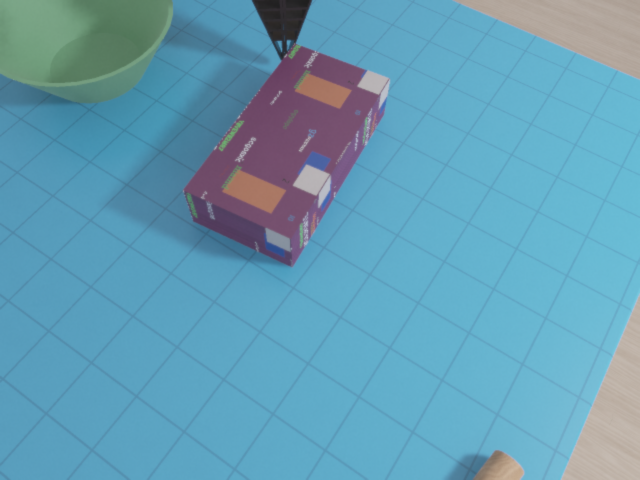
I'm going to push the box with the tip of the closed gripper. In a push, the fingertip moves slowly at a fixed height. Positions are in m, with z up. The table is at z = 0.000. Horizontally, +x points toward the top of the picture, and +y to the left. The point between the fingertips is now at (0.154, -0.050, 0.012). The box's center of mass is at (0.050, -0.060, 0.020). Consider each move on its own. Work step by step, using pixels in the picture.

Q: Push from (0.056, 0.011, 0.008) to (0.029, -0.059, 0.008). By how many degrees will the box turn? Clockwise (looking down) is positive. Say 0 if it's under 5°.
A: Center of mass: (293, 148)
Path: (200, 151) to (291, 181)
Looking along the push, its line passes 0.020 m right of the center of mass.
Pushing on the right turns it counterclockwise.
Answer: -30

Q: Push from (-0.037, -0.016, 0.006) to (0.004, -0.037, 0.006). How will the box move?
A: Center of mass: (293, 148)
Path: (226, 260) to (260, 211)
The line of the push goes through the center of mass.
That leaves almost no lever to turn it.
Answer: It slides along with almost no turn.

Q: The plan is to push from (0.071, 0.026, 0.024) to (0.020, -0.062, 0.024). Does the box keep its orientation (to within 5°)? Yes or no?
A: Center of mass: (293, 148)
Path: (179, 121) to (294, 178)
Looking along the push, its line passes 0.026 m right of the center of mass.
Pushing on the right turns it counterclockwise.
Answer: No
